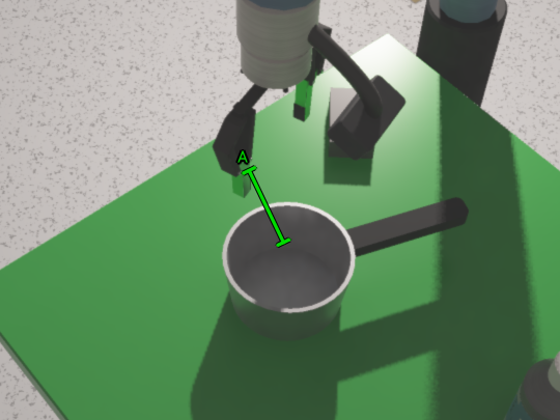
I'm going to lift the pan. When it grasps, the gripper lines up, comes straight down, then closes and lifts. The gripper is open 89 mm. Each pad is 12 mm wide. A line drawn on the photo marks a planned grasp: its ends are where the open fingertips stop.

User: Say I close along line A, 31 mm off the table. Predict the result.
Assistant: It's held firmly, and lifts cleanly.
